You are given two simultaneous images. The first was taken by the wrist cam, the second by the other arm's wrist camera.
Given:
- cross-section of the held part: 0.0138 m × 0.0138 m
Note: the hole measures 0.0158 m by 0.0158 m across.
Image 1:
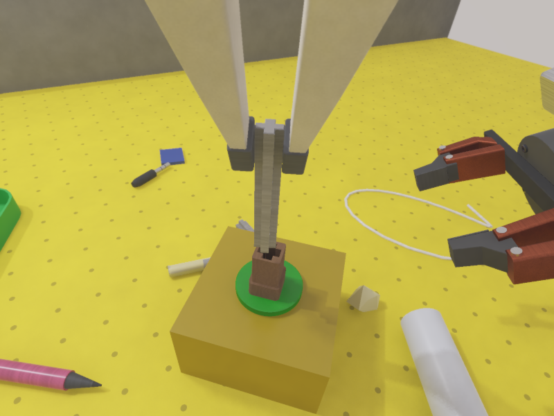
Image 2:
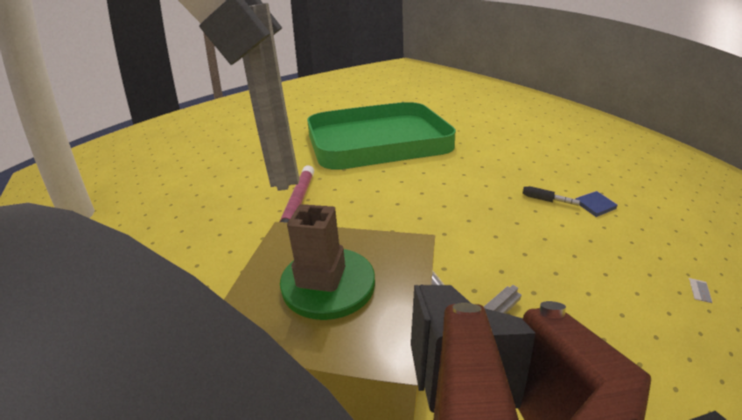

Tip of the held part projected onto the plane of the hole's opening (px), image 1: (264, 262)
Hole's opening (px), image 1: (269, 250)
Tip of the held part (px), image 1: (265, 244)
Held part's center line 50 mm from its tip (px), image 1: (267, 183)
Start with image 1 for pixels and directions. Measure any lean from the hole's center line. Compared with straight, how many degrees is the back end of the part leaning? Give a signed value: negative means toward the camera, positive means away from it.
-3°
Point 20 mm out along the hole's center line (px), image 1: (270, 229)
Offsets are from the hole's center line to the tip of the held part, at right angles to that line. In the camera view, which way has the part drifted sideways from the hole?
To the left
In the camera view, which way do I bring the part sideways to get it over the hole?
To the right
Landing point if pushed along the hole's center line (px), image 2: (290, 213)
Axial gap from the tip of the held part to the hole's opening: 1.7 cm
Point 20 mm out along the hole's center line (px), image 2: (306, 180)
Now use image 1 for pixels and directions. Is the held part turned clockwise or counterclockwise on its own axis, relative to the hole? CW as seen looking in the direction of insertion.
Counterclockwise
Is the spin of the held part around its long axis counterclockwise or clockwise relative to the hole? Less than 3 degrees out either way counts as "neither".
Counterclockwise
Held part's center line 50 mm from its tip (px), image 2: (264, 83)
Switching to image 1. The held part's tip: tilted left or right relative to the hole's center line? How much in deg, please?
0 degrees
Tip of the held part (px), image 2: (285, 183)
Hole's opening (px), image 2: (311, 215)
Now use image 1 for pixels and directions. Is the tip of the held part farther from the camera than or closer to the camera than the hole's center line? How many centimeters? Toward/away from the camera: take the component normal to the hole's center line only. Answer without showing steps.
Closer, 1.1 cm
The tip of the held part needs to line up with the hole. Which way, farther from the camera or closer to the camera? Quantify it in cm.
Farther, 1.1 cm
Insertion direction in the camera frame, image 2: [0.05, 0.84, 0.54]
